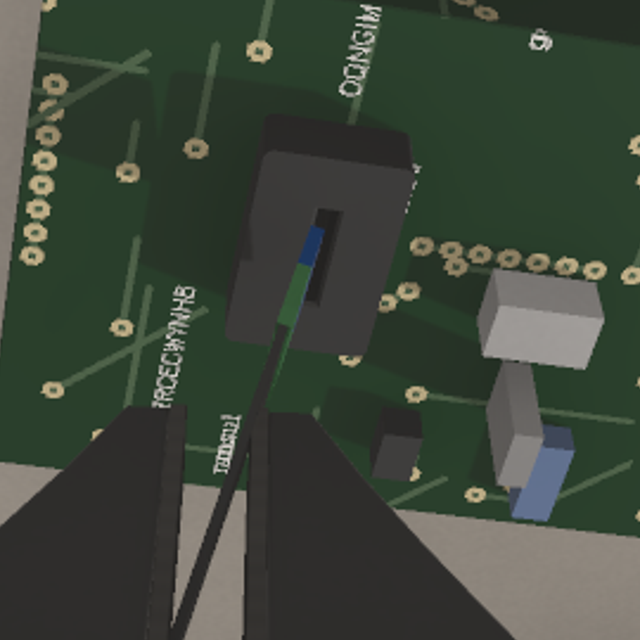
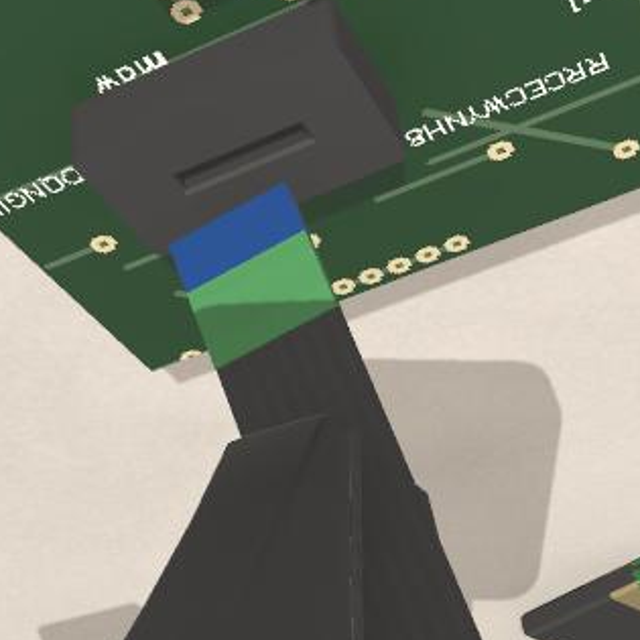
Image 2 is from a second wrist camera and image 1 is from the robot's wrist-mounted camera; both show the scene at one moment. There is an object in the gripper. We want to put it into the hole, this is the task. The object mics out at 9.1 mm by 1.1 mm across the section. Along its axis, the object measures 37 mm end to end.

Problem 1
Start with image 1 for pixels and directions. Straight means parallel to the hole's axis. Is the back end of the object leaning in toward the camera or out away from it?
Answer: away
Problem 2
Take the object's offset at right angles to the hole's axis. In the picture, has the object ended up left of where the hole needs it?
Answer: Yes
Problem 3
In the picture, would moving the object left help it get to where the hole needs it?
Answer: No
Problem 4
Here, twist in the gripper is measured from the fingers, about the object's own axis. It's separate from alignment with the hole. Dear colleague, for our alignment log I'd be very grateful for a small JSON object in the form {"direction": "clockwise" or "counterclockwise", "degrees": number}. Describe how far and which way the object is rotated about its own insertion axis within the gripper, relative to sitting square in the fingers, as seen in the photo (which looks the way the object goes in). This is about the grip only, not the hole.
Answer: {"direction": "clockwise", "degrees": 7}
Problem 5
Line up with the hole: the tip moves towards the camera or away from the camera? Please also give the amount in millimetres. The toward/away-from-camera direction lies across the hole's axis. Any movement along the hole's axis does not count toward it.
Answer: away, 2 mm
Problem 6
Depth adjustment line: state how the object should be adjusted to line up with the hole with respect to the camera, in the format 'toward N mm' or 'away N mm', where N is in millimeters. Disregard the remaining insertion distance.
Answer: away 2 mm
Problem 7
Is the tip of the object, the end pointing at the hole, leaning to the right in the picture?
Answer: Yes
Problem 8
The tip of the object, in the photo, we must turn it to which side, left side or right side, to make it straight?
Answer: left
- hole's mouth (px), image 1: [317, 258]
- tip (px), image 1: [306, 265]
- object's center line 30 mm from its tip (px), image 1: [190, 599]
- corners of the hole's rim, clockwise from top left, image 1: [317, 210], [339, 213], [316, 304], [295, 301]
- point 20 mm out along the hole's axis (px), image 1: [321, 444]
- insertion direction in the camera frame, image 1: [-0.03, -0.53, 0.85]
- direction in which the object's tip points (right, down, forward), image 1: [0.24, -0.60, 0.76]
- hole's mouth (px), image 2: [241, 160]
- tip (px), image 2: [229, 216]
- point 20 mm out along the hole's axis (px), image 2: [268, 403]
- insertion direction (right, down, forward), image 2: [-0.12, -0.80, 0.59]
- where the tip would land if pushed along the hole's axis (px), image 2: [225, 180]
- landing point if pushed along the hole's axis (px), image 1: [306, 238]
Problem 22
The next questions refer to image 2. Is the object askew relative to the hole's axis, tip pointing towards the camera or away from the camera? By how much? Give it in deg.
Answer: towards, 9 degrees
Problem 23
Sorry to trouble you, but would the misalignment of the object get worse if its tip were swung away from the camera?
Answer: No
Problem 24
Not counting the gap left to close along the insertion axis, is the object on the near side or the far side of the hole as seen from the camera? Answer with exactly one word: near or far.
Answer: far
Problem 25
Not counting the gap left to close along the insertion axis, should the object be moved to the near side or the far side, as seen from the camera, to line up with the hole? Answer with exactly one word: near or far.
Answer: near
